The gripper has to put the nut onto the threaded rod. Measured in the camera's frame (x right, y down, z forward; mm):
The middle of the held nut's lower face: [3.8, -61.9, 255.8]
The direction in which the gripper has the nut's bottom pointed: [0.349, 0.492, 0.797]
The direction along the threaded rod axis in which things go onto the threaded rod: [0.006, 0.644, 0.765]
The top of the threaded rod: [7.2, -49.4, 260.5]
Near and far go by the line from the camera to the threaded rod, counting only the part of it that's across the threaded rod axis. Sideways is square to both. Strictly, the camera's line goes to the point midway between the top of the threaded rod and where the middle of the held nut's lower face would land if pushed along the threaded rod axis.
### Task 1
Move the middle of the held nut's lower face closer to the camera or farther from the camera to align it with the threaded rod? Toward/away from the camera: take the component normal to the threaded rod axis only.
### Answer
Closer
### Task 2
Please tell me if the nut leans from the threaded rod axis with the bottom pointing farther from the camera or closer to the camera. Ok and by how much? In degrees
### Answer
Farther, 9°
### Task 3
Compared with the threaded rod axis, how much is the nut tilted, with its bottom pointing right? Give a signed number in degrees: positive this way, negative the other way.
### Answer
20
